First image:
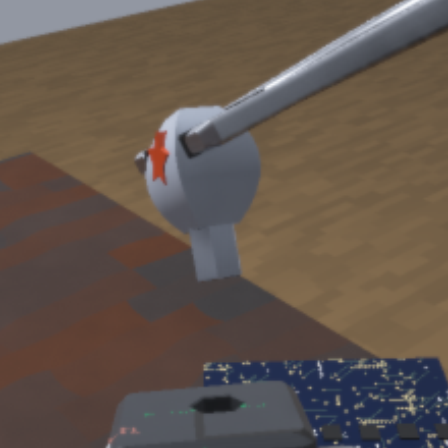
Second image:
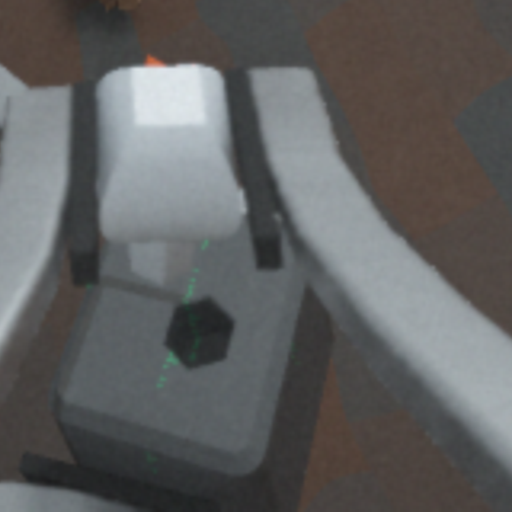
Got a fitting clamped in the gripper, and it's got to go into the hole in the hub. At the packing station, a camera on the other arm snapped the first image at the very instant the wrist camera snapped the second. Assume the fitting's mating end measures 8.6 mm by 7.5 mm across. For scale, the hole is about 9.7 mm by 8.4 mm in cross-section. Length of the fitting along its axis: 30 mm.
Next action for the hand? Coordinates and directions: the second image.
Tilt the fitting's tail end 12° left and 4° away from the camera, pivoting on its tip. Turn it 23° clockwise, as seen from its tail end. Move the fitting 1 mm right and 2 mm away from the camera. Then push it straight in.
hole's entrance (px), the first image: (217, 403)
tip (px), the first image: (220, 278)
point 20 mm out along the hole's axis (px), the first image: (207, 291)
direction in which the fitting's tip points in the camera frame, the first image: [0.16, 0.98, -0.13]
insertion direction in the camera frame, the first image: [0.10, 0.99, 0.08]
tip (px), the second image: (160, 253)
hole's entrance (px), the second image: (198, 331)
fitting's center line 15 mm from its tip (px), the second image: (164, 177)
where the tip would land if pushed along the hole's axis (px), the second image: (193, 349)
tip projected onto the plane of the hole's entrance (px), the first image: (231, 402)
